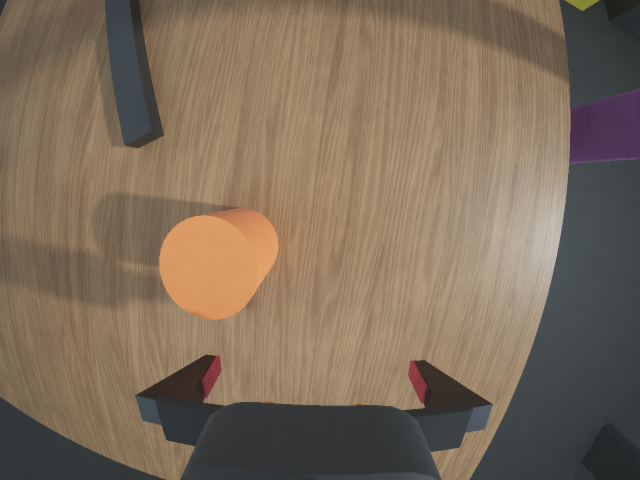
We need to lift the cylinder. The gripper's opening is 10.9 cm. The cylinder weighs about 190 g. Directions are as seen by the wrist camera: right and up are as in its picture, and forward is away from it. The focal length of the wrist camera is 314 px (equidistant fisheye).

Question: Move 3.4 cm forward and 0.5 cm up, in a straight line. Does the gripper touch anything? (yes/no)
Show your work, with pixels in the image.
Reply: Path of the gripper's tip: (314, 369) to (315, 342)
Height above the table: 8.3 cm to 4.9 cm
Nothing is in the way.
Answer: no

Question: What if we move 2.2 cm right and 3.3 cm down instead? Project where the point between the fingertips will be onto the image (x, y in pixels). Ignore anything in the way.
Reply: (351, 416)

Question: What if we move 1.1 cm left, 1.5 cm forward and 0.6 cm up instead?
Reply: (297, 350)

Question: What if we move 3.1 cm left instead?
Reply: (260, 367)

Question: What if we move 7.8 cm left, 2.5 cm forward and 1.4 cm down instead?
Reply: (200, 366)

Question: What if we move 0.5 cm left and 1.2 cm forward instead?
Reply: (306, 361)

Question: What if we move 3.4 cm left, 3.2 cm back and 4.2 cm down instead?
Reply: (249, 458)

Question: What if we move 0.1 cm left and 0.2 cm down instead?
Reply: (312, 372)

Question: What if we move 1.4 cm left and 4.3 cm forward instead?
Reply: (296, 344)
